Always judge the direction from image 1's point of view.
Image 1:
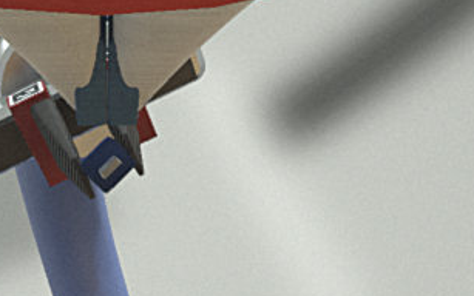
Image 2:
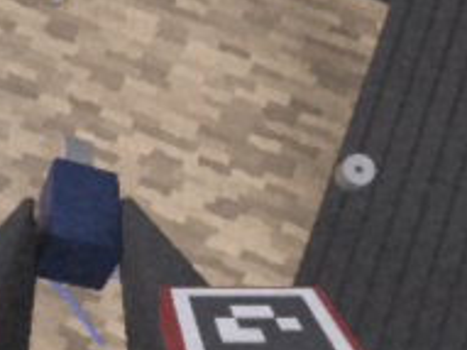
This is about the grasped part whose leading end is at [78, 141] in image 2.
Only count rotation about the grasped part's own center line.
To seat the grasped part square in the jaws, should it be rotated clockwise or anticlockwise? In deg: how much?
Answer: clockwise, 19°
